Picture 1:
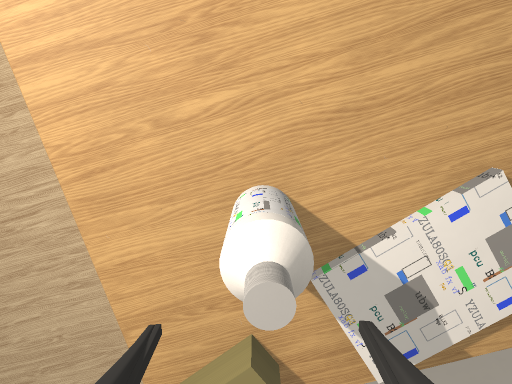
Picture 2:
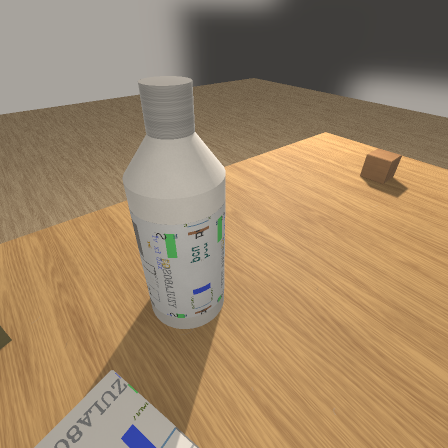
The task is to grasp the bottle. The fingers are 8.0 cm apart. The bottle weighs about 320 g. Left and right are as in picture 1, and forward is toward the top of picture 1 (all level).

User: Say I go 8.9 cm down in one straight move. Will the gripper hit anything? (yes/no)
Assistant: no
